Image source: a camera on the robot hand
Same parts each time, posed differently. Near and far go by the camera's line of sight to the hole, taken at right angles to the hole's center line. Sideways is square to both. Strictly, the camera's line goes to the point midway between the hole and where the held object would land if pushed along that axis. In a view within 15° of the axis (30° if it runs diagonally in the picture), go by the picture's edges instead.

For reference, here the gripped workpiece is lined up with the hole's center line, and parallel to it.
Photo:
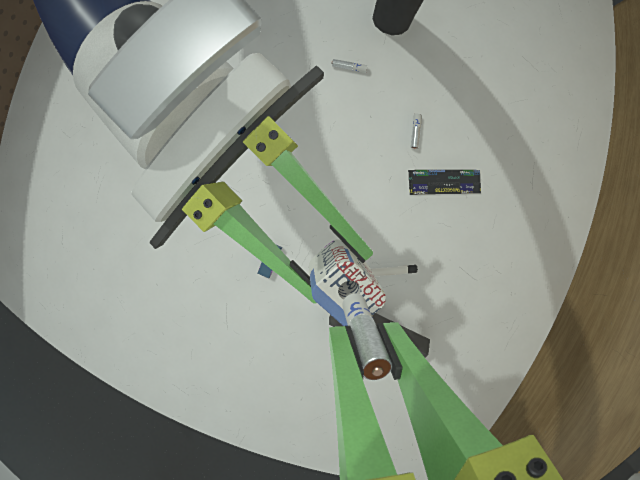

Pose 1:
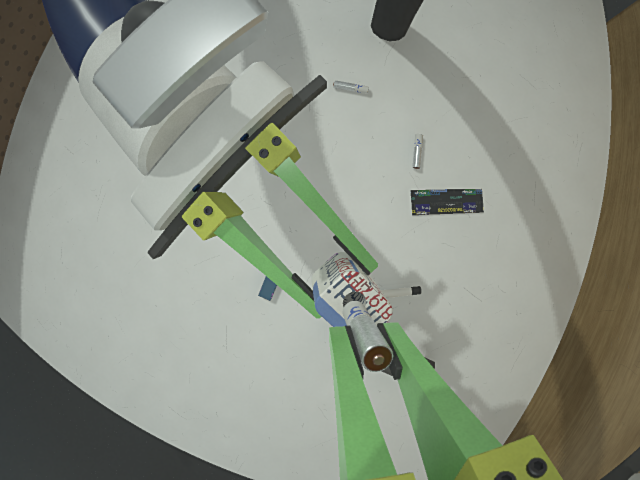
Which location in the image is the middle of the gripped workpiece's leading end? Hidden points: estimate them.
(353, 311)
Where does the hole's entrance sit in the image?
(354, 302)
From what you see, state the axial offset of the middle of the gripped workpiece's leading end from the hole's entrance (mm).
3.4 mm

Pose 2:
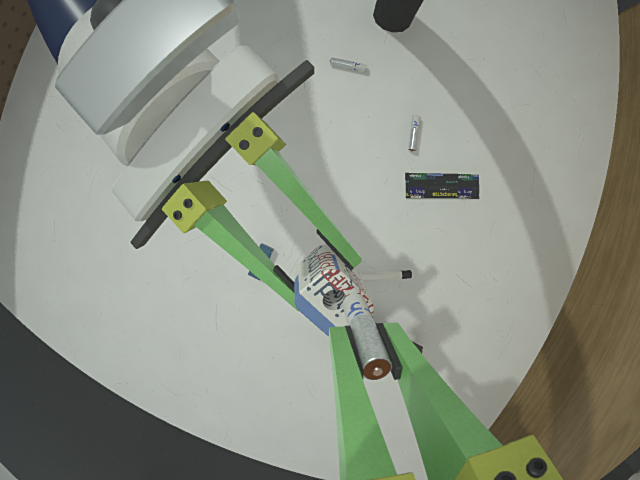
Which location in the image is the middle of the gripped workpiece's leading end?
(353, 303)
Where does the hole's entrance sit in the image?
(334, 300)
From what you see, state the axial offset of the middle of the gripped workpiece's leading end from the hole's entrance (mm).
3.1 mm
